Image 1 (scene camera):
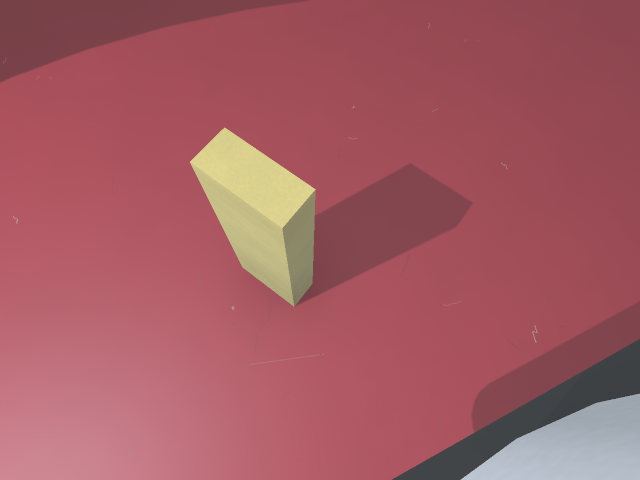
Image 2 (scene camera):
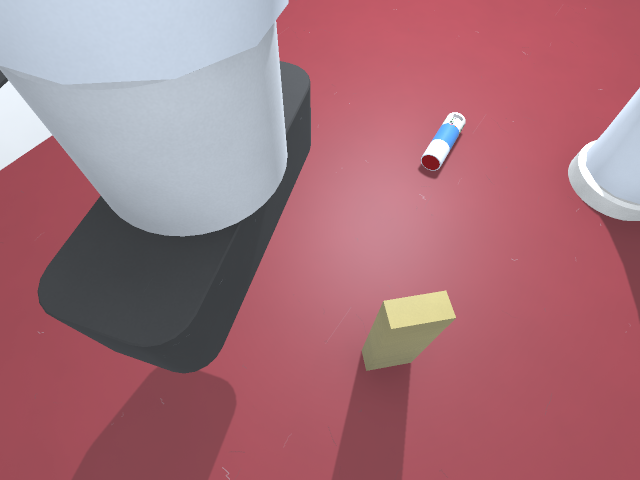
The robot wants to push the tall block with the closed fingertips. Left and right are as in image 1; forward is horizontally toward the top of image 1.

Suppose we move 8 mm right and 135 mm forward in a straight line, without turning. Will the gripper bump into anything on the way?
No.
